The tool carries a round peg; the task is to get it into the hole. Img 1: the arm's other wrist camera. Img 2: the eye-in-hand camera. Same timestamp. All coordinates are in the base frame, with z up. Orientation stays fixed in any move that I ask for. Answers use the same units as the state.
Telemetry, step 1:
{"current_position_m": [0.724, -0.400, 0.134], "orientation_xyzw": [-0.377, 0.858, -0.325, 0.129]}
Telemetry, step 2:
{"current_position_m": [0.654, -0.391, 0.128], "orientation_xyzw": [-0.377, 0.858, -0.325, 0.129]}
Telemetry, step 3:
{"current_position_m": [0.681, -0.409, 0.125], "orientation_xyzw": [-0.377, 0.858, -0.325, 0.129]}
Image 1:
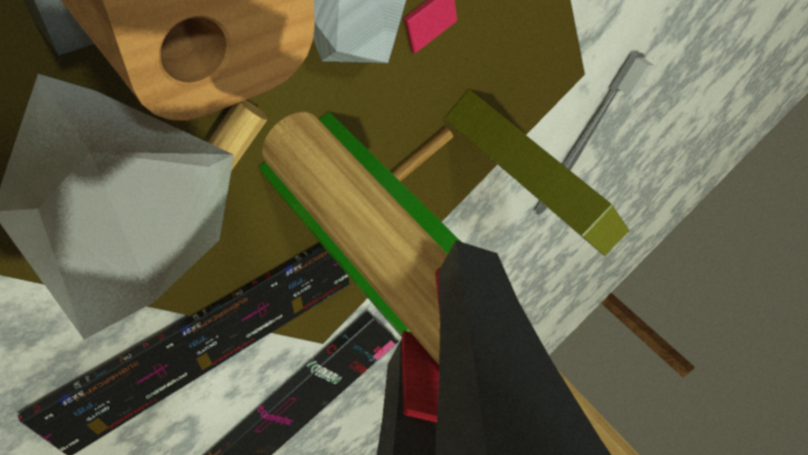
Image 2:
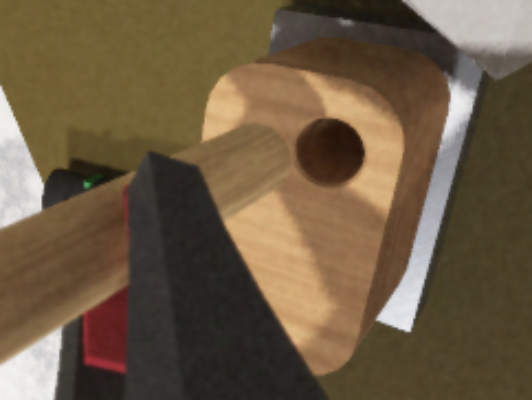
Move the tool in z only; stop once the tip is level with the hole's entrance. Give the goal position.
[0.681, -0.409, 0.099]
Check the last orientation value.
[-0.377, 0.858, -0.325, 0.129]
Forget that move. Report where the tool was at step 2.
[0.654, -0.391, 0.128]
